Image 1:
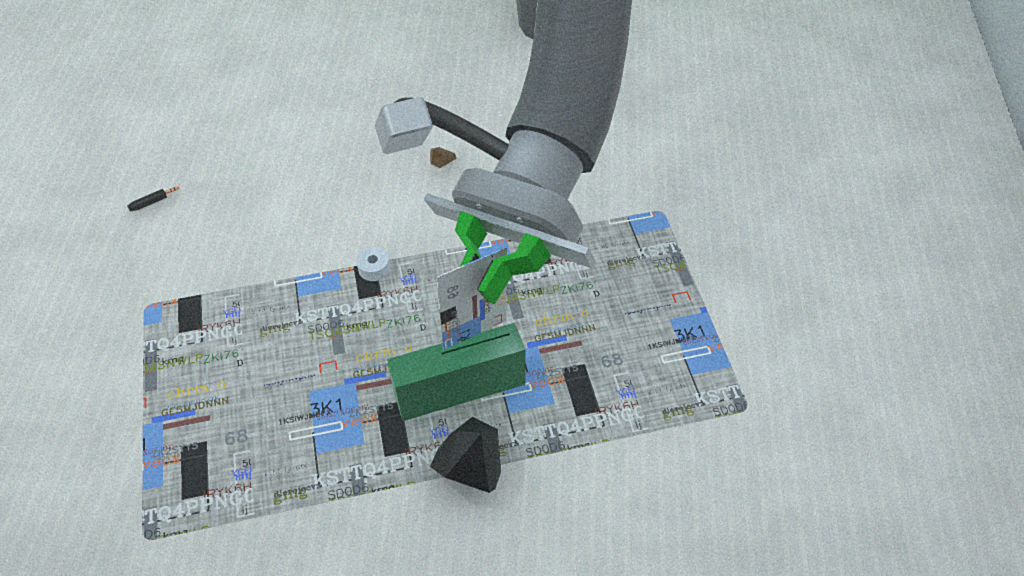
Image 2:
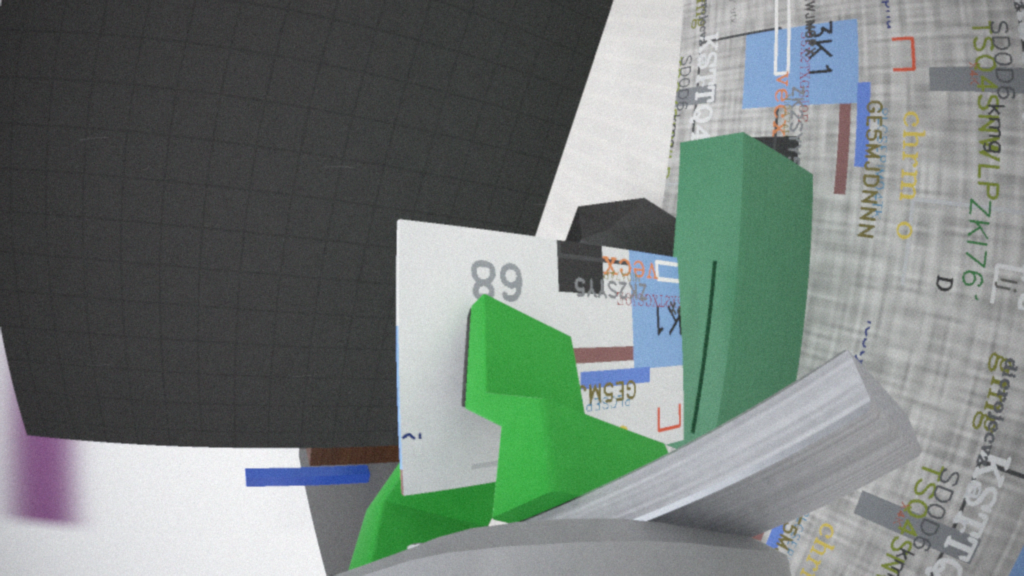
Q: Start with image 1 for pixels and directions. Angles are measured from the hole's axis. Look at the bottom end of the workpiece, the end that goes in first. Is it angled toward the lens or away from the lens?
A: toward
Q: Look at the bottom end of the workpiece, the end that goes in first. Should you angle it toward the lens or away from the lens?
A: away
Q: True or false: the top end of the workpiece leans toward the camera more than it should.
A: False
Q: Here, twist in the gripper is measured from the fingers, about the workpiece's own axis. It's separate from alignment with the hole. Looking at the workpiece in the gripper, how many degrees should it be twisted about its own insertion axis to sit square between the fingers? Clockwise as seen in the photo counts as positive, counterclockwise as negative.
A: -29°
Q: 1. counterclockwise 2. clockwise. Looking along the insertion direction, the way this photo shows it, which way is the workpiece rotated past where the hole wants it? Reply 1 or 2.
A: 1
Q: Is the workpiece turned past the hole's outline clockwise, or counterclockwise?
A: counterclockwise
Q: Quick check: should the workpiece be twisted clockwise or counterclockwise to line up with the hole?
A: clockwise
